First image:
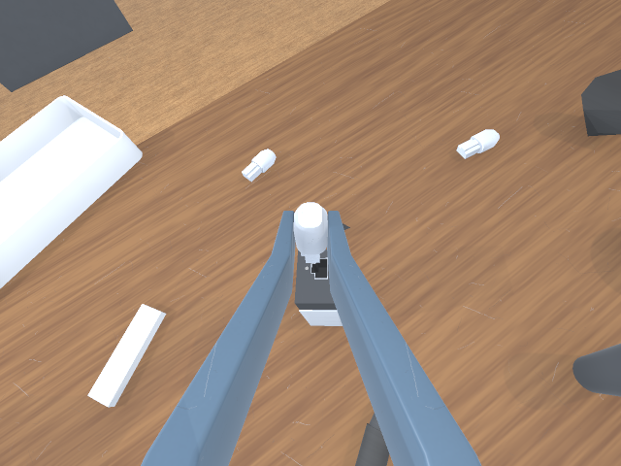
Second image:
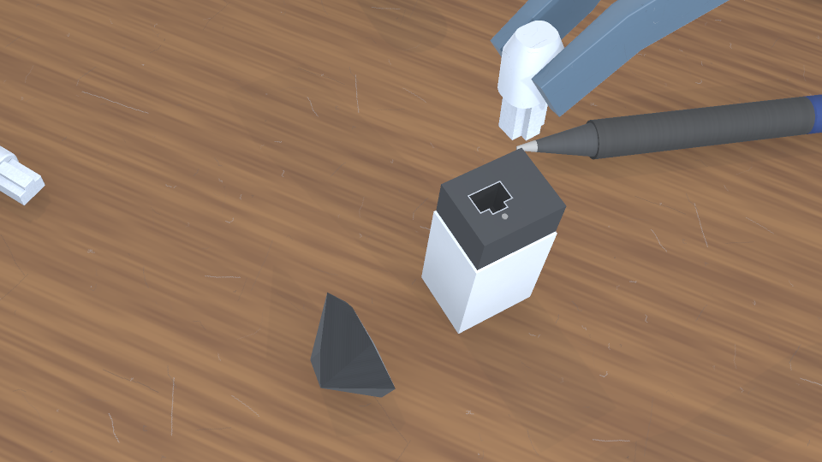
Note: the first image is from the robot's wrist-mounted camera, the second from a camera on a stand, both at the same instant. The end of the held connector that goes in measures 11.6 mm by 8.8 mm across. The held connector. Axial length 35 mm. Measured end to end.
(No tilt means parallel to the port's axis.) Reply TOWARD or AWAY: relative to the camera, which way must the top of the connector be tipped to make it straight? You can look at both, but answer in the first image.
AWAY

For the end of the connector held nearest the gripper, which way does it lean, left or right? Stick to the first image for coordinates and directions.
right

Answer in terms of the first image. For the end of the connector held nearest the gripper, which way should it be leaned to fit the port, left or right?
left

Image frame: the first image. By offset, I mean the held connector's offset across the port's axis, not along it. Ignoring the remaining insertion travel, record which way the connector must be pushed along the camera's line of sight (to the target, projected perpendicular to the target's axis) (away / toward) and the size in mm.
Away, 4.2 mm

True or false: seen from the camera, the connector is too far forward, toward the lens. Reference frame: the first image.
True
